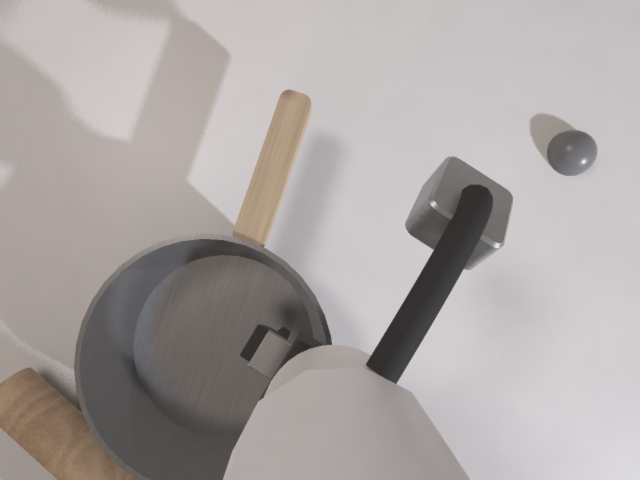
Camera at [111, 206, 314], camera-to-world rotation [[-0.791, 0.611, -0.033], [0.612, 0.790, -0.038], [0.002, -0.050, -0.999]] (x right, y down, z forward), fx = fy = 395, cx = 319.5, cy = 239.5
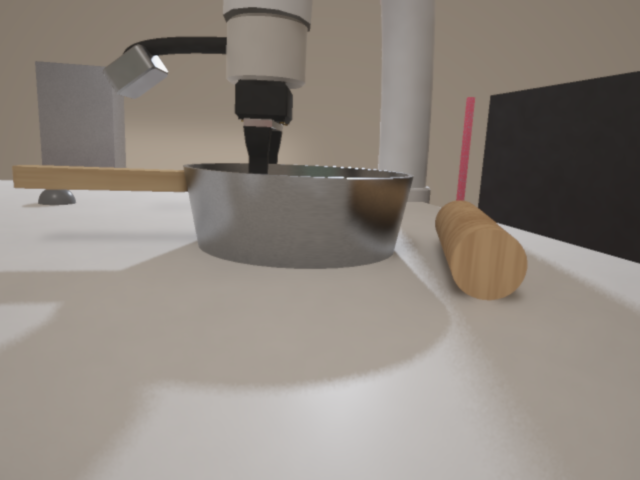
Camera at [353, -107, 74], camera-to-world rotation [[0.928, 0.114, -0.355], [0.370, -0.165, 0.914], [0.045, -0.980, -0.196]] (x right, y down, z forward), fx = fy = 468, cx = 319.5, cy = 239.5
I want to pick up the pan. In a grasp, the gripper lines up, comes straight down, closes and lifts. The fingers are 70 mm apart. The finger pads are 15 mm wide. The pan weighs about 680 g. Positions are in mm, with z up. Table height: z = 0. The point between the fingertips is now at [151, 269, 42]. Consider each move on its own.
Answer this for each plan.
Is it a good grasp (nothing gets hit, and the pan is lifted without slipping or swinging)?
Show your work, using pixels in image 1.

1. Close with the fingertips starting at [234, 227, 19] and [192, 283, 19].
Open fingertips: [204, 385] and [296, 410]
Their height above the table: 19 mm
Way in: a finger hits the pan at [298, 447].
Answer: No

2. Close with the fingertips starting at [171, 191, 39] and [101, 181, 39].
Open fingertips: [238, 294] and [308, 222]
Their height above the table: 39 mm
Way in: clear.
The fingers overlap it by 18 mm from their tips.
Width at the pads: 10 mm
Once gripped, the pads press on it about 15° from head-on.
Weight: about 680 g
Center of mass: [221, 342], 74 mm horizontally from the middle of where it's gripped
That's more twist than the pads can resist.
Answer: No
